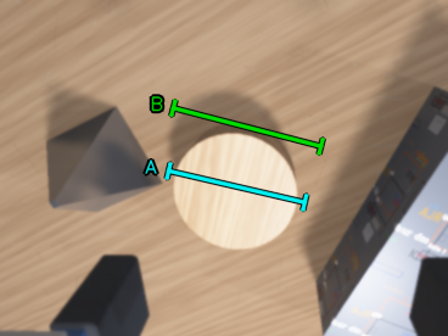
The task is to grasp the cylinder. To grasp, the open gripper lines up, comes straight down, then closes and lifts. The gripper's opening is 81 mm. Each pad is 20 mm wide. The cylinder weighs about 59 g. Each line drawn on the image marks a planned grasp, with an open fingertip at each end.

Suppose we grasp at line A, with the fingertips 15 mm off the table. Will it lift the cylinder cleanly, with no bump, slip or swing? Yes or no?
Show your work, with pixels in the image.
Open fingertips: (168, 170) and (304, 202)
Way in: clear.
The fingers overlap it by 12 mm from their tips.
Width at the pads: 68 mm
Once gripped, the pads press on it head-on.
Weight: about 59 g
Center of mass: (237, 187), 1 mm horizontally from the middle of where it's gripped
The pads can hold that.
Answer: Yes
